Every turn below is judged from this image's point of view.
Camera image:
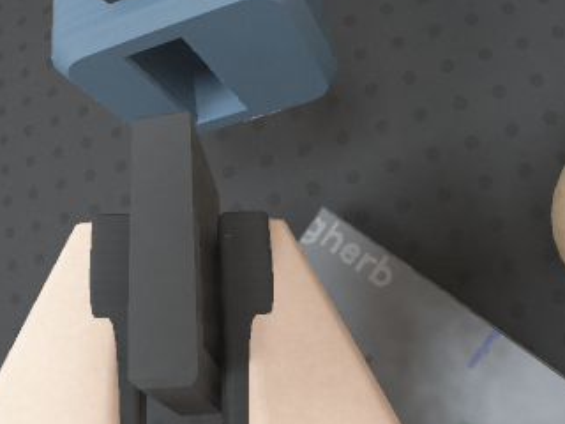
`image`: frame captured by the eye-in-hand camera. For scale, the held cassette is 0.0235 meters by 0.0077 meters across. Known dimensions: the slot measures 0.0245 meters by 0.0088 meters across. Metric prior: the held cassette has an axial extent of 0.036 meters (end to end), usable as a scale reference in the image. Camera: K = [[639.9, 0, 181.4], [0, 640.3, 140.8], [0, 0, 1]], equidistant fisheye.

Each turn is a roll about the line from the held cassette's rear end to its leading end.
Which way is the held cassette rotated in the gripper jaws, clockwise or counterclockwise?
counterclockwise
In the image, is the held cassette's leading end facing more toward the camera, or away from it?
away
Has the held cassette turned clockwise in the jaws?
no
